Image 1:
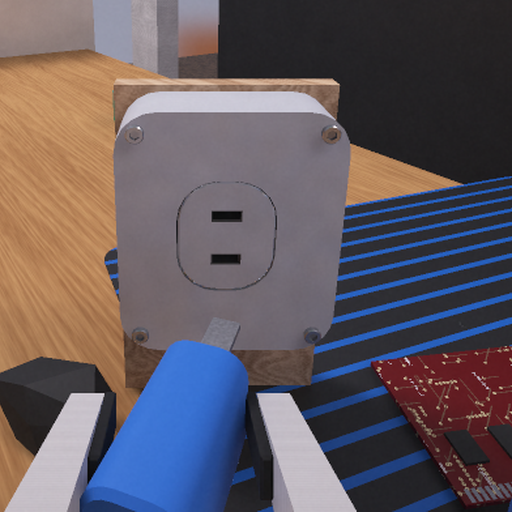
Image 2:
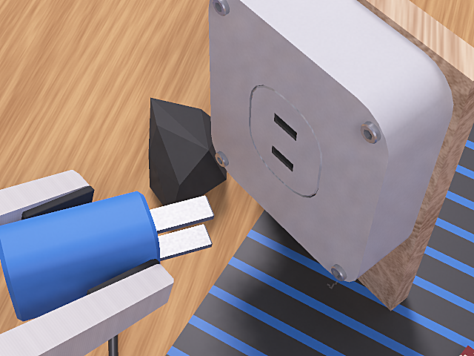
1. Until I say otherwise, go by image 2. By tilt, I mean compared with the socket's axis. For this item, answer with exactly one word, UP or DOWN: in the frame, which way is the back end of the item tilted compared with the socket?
UP
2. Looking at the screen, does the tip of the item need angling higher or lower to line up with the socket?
Higher
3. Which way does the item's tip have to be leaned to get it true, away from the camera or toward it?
Away
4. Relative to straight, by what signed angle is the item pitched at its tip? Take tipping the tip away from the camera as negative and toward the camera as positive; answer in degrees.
+7°
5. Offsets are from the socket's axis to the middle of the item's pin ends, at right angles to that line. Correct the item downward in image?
No
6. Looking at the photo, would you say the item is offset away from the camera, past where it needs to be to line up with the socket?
Yes
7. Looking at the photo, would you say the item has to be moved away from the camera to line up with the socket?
No
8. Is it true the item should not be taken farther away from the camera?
Yes
